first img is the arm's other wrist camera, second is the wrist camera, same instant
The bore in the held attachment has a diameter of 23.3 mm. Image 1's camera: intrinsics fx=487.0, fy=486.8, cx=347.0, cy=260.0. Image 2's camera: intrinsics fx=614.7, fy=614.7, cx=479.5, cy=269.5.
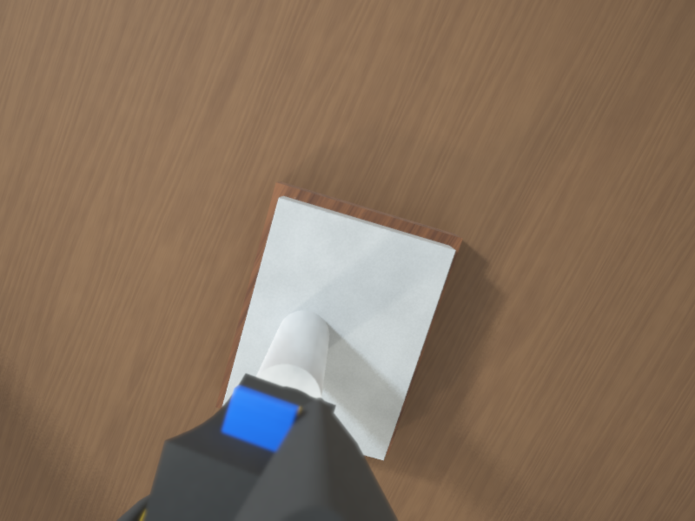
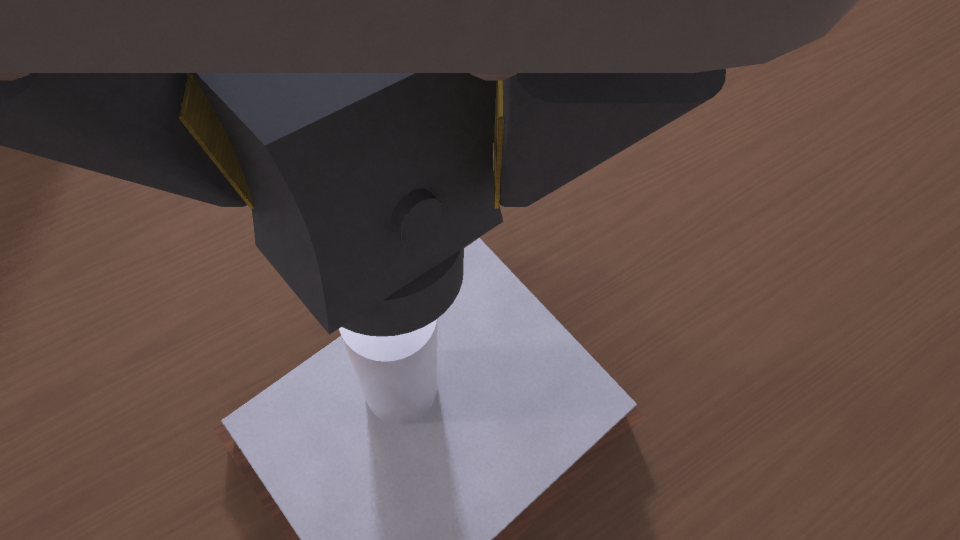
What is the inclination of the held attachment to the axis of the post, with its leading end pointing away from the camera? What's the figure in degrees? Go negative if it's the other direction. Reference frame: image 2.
-10.1
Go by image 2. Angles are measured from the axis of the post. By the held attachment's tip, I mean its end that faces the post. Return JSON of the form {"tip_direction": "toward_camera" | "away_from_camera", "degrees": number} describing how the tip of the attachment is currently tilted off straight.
{"tip_direction": "toward_camera", "degrees": 10.1}
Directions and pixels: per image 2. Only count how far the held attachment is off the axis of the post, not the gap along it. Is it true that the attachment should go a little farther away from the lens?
Yes
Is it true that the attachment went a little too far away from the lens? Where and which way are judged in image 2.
No
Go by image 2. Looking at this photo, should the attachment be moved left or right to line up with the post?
It should be moved left.
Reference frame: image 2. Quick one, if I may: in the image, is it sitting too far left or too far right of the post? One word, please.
right
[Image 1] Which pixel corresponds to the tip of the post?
[285, 397]
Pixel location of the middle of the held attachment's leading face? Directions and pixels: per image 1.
[282, 438]
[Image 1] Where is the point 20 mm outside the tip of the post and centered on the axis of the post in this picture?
[275, 432]
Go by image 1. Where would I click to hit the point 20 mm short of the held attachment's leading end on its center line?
[257, 476]
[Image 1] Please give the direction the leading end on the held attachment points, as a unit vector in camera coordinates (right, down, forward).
[0.14, -0.06, 0.99]
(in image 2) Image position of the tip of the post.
[387, 313]
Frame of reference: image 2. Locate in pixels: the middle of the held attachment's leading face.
[388, 272]
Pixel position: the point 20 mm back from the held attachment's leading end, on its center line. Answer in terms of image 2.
[376, 196]
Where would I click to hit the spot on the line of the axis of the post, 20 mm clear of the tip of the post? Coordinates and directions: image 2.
[380, 272]
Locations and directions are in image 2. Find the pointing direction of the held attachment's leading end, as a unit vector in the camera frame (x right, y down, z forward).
[-0.02, 0.60, 0.80]
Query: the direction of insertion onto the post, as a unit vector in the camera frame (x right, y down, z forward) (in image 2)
[-0.06, 0.45, 0.89]
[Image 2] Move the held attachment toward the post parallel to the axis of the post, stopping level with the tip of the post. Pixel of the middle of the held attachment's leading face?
[395, 319]
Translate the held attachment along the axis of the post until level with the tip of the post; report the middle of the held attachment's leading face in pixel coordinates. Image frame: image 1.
[292, 397]
